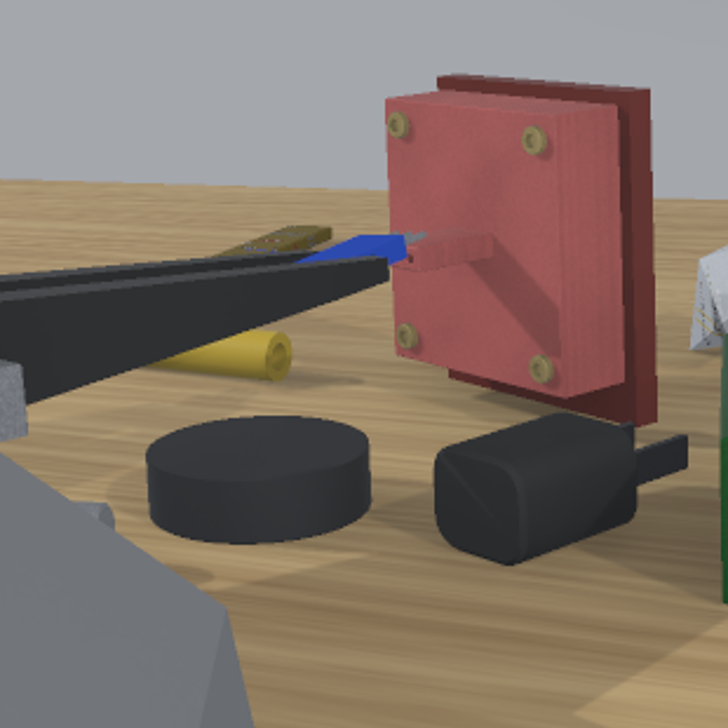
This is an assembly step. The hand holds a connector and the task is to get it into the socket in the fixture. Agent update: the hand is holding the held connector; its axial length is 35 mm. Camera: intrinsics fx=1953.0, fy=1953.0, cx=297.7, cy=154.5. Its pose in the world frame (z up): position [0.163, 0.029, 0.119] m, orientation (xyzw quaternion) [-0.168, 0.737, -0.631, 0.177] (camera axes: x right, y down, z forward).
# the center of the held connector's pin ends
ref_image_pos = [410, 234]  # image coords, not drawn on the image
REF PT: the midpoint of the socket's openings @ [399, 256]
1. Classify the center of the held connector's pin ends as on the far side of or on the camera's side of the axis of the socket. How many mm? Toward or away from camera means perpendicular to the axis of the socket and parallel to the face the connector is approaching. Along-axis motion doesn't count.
Camera's side, 11.7 mm
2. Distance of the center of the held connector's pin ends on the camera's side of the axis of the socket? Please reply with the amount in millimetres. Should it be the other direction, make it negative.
+11.7
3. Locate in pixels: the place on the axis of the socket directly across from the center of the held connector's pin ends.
[379, 260]
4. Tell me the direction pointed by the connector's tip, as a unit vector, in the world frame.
[-0.24, -0.97, 0.11]
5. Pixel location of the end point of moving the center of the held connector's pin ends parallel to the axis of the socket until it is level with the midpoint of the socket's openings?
[430, 230]
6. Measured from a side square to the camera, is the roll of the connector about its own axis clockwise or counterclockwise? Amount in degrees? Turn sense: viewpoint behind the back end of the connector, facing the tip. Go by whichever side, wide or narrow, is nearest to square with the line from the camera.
Clockwise, 19°
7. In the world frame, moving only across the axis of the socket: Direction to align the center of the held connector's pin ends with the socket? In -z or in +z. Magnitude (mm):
-z, 6.9 mm
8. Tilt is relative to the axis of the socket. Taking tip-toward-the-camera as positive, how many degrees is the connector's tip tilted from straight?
-9 degrees
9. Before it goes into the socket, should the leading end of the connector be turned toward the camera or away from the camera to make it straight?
toward
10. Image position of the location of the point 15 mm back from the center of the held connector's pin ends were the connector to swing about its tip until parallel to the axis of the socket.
[352, 245]
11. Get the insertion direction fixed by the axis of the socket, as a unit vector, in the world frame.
[-0.42, -0.91, 0.00]
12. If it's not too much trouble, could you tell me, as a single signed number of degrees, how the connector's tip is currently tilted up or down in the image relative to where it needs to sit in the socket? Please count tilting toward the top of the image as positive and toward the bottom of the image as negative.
+9°
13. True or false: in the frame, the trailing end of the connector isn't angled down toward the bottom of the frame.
False
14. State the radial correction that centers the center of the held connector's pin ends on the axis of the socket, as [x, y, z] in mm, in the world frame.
[9.4, -4.4, -6.9]
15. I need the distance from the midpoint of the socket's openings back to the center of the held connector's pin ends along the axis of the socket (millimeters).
5.3 mm
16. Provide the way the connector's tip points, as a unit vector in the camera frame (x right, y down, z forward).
[0.66, -0.24, 0.71]
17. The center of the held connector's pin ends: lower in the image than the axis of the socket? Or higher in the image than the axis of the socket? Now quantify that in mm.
Higher, 4.2 mm
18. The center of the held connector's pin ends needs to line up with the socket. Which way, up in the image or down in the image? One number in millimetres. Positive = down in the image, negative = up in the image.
+4.2
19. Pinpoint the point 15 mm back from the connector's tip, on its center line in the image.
[363, 254]
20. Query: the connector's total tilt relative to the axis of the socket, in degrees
13°
